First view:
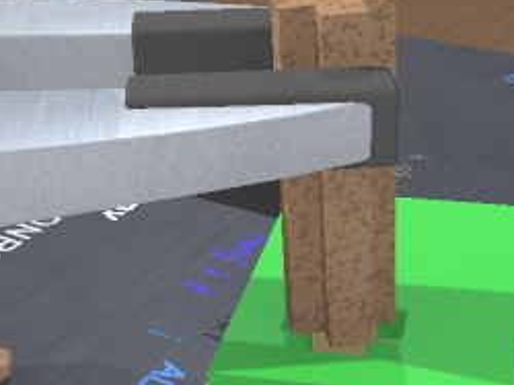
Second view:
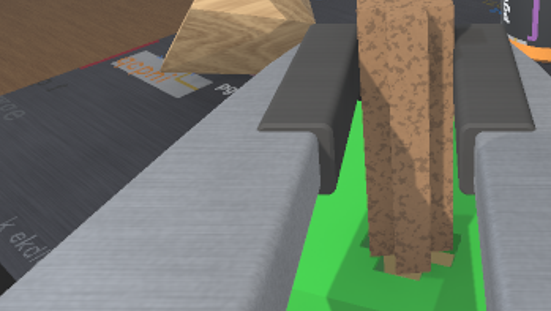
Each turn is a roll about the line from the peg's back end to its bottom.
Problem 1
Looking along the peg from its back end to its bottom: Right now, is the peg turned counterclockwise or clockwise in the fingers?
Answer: counterclockwise

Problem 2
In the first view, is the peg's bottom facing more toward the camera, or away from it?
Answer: away

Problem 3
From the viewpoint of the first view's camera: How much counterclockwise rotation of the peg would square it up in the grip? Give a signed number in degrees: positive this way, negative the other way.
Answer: -6

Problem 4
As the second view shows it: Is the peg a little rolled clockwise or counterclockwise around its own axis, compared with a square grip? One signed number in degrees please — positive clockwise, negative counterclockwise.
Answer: -6

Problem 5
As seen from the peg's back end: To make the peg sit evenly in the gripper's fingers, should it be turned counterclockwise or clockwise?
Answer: clockwise
